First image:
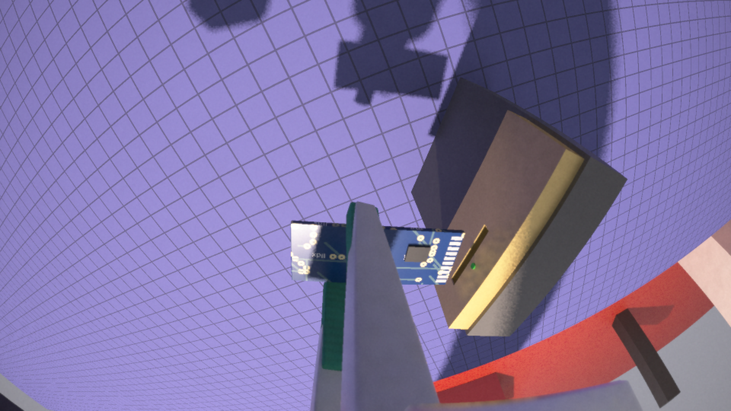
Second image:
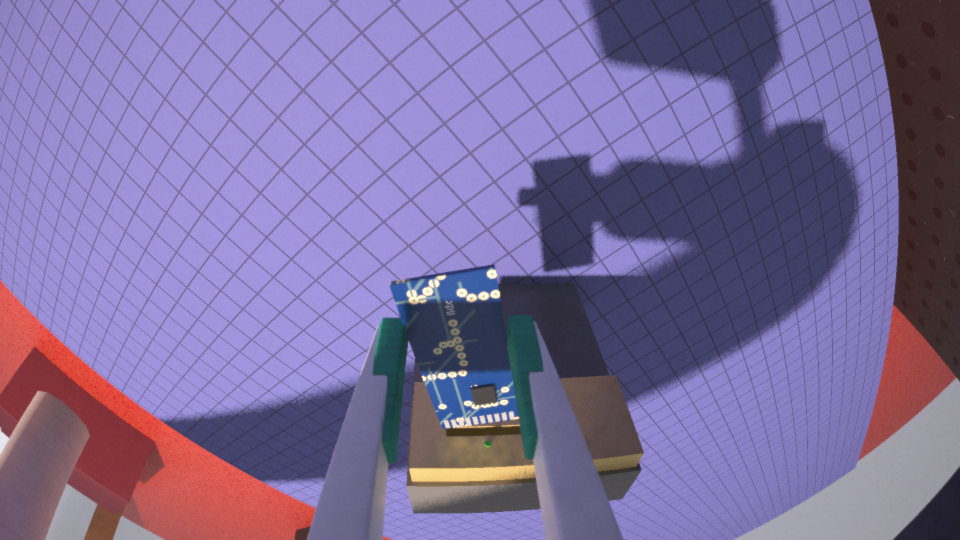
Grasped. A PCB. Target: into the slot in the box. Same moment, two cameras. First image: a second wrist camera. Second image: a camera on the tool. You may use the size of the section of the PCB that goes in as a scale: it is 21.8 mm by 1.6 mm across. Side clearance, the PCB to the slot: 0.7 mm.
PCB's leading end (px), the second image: (480, 422)
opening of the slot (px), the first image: (468, 256)
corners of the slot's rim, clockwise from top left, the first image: (484, 225), (488, 231), (453, 284), (451, 278)
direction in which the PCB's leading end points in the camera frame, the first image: [0.99, 0.06, 0.14]
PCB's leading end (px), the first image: (454, 259)
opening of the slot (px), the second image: (486, 430)
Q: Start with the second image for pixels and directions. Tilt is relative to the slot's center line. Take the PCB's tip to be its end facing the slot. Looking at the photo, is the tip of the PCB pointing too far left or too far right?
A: It's pointing too far right.
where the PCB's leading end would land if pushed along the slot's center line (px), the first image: (466, 261)
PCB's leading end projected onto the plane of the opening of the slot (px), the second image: (480, 431)
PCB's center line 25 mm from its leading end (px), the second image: (464, 362)
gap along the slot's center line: 4.5 mm
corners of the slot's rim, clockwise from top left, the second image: (446, 427), (525, 425), (527, 433), (446, 435)
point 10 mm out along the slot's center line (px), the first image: (442, 251)
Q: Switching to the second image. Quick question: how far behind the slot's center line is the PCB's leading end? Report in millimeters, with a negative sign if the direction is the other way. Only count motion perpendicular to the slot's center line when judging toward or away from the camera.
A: -0.3
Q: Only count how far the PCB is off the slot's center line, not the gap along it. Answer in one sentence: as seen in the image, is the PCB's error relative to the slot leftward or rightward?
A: Its error is leftward.
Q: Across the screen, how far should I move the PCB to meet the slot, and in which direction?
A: 1.9 mm to the right
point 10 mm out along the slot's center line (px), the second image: (488, 410)
